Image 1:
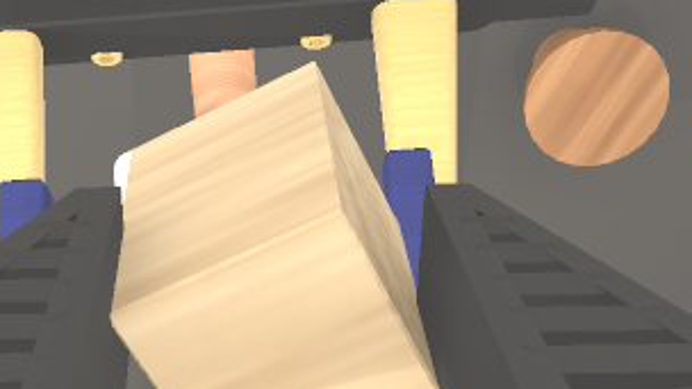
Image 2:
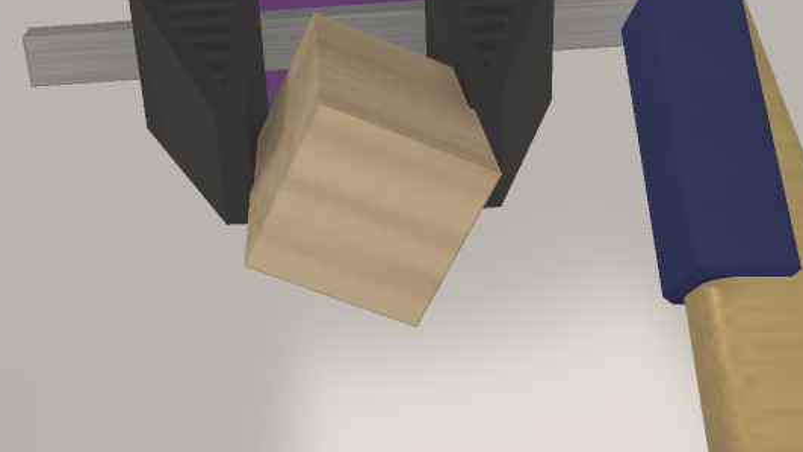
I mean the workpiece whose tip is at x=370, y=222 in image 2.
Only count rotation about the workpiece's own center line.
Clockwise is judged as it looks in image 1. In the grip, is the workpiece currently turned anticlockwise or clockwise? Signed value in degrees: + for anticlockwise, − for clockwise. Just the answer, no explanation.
+27
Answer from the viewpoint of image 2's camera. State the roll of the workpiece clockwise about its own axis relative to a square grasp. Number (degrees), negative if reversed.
+27
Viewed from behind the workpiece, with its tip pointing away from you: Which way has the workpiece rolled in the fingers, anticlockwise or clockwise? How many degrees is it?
Anticlockwise, 27 deg
